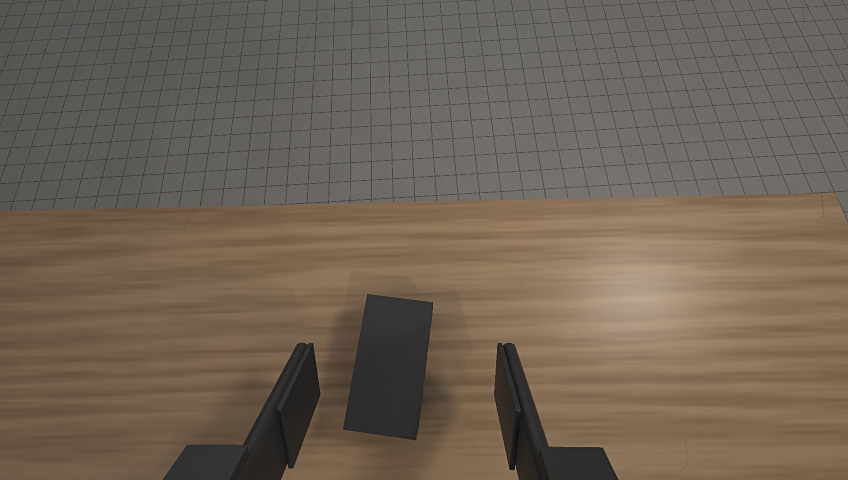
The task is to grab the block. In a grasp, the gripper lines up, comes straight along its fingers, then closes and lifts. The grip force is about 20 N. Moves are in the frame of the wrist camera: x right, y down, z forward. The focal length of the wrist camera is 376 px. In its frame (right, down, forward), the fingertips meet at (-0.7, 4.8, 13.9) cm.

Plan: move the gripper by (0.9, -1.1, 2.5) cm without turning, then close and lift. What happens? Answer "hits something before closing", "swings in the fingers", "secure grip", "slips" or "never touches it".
secure grip

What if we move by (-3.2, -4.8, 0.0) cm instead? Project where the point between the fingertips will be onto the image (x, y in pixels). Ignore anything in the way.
(318, 240)

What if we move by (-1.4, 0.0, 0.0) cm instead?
(369, 369)

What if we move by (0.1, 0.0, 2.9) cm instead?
(410, 347)

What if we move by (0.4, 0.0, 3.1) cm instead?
(417, 345)
